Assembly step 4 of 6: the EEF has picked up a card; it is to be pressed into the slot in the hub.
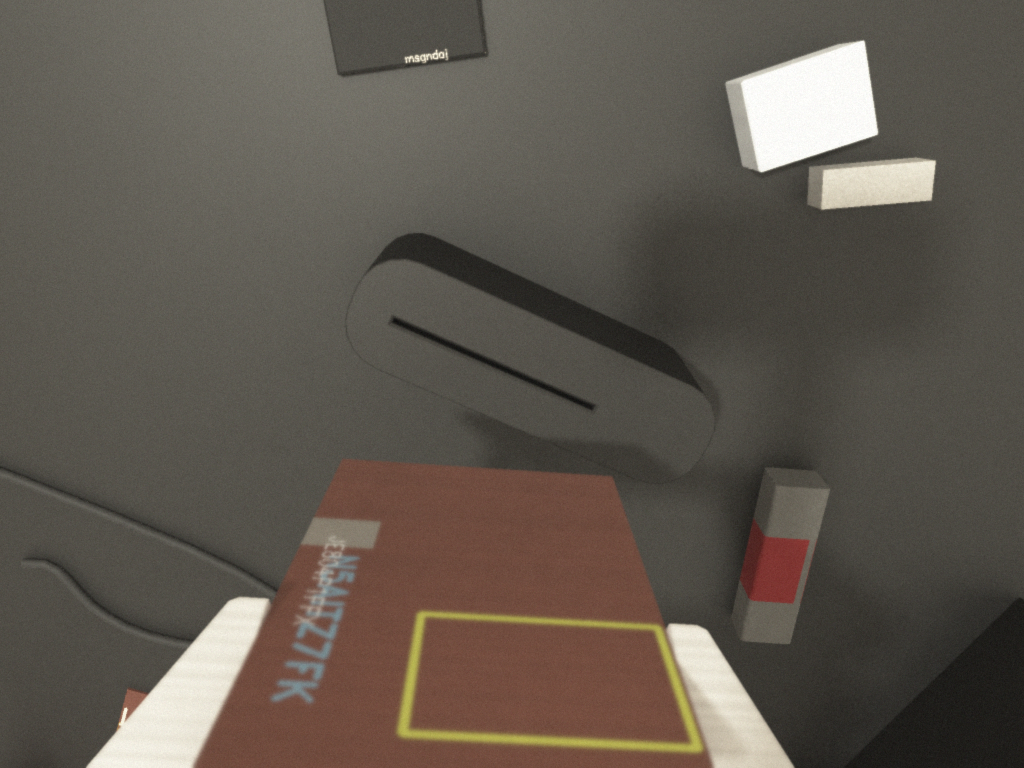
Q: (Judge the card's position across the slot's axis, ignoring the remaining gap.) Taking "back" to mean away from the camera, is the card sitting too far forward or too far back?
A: too far back
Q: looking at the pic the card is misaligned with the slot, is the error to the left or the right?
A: to the left
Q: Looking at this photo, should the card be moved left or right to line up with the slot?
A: It should be moved right.
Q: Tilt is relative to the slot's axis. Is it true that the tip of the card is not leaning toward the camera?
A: Yes
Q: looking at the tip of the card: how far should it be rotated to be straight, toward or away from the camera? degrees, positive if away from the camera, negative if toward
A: -3°
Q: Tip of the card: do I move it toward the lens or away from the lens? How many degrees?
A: Toward the lens, 3°
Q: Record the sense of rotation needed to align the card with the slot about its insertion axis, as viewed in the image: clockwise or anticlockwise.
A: clockwise
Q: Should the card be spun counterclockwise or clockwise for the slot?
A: Clockwise
